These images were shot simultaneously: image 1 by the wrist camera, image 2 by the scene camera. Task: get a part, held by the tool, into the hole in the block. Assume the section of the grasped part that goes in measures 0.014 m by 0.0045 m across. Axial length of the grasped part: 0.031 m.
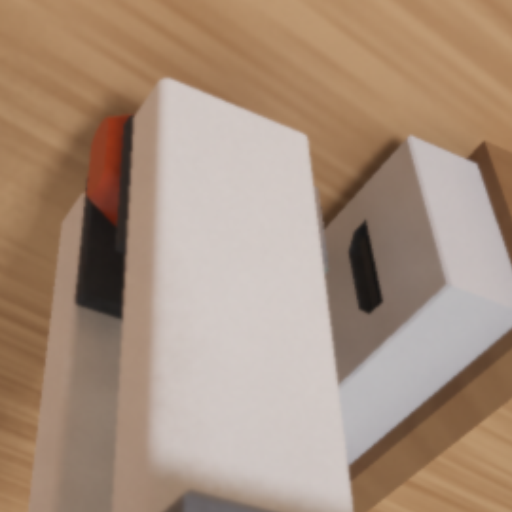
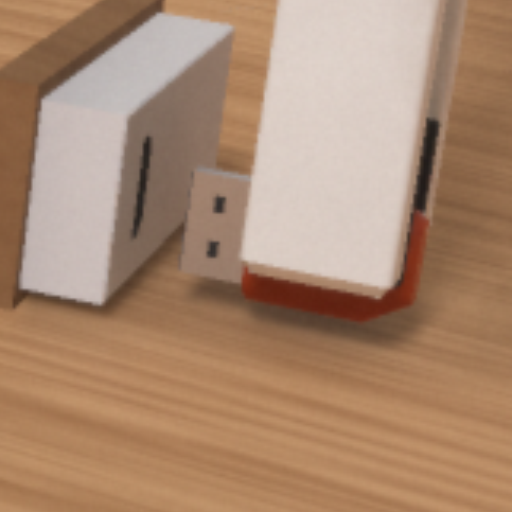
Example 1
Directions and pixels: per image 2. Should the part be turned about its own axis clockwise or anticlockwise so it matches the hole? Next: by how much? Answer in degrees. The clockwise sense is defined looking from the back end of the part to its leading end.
Anticlockwise, 2 degrees
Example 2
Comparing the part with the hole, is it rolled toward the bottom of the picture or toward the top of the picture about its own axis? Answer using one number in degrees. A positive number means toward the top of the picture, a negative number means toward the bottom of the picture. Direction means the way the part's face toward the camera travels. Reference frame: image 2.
2
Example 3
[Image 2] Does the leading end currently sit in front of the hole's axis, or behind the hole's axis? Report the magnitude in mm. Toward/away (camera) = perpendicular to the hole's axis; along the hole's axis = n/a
Behind, 1 mm
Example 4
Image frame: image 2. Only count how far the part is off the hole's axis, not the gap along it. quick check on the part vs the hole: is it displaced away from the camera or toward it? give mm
away from the camera, 1 mm
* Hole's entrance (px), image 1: [363, 269]
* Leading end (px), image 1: [315, 237]
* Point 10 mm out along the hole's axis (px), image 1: [298, 245]
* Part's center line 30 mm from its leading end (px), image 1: [106, 159]
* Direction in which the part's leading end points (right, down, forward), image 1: [0.88, 0.34, 0.34]
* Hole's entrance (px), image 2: [142, 186]
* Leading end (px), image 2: [189, 217]
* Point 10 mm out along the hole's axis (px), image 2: [214, 200]
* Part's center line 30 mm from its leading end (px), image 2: [411, 260]
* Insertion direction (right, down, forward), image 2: [-0.94, -0.19, 0.28]
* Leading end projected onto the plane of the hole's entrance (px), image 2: [140, 208]
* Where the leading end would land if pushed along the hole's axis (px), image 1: [357, 253]
